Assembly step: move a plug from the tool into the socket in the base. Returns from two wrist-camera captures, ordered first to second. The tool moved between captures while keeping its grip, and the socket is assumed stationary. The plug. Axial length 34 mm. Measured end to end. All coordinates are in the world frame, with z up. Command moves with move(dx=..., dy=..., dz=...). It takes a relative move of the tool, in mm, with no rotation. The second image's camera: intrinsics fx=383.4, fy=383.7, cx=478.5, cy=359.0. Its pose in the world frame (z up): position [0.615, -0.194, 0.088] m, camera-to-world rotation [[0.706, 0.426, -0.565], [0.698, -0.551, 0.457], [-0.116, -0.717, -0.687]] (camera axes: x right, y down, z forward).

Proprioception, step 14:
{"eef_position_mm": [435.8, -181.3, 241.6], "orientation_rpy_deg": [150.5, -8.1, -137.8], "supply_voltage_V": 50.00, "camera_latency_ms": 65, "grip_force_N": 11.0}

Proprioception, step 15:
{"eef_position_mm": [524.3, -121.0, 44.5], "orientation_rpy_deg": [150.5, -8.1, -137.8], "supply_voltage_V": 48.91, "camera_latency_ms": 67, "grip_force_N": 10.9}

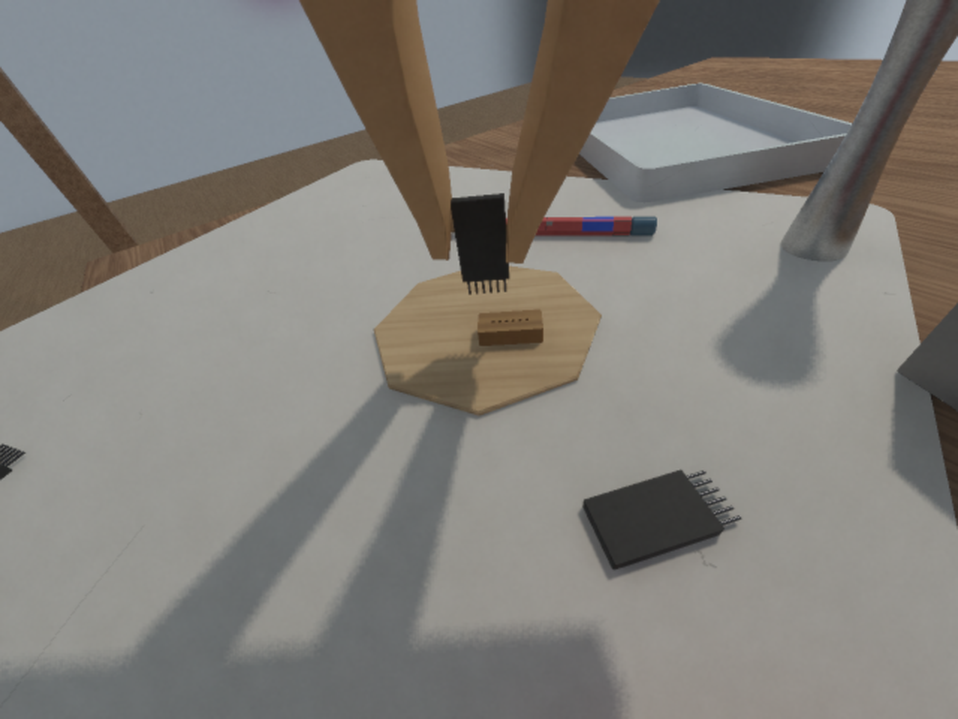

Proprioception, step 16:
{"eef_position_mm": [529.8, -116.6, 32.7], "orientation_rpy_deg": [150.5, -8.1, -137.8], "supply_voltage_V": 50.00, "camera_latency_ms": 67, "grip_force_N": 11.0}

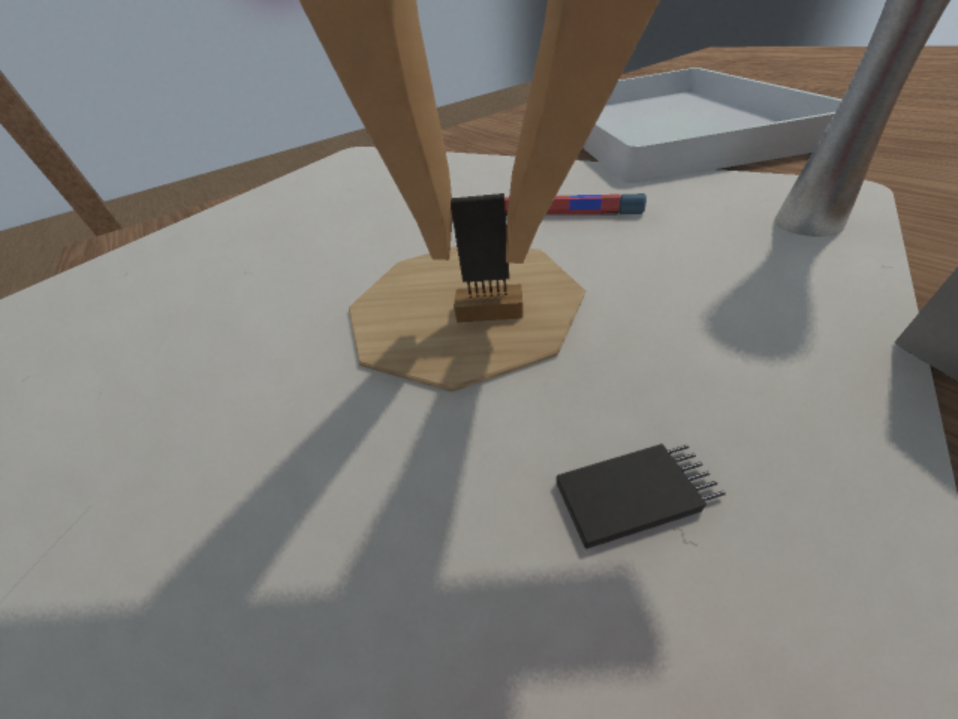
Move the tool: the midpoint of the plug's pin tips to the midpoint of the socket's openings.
move(dx=0.0, dy=0.0, dz=-1.1)
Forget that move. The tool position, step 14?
[435.8, -181.3, 241.6]
